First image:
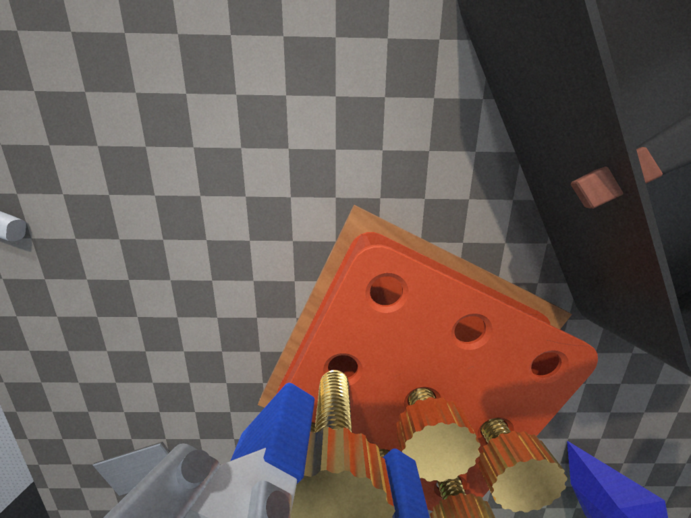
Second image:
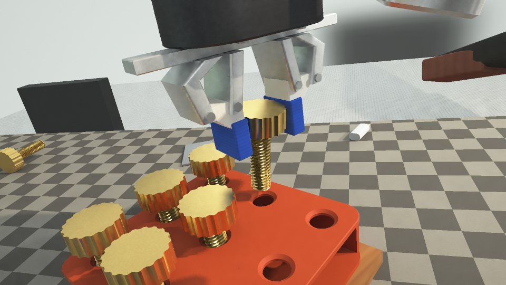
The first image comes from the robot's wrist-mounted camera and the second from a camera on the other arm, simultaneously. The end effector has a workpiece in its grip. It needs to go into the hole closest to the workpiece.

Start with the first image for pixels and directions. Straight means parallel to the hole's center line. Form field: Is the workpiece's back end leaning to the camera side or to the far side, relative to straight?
The back end leans 7° to the camera side.
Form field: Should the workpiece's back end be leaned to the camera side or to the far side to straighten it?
The back end should be leaned 7° to the far side.
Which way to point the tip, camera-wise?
Toward the camera.
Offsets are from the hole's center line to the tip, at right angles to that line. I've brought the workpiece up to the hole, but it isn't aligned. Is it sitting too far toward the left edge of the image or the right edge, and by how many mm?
The left edge, 3.5 mm
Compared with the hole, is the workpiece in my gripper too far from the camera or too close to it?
It's too far from the camera.
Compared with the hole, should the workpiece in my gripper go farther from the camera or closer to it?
It should go closer to the camera.
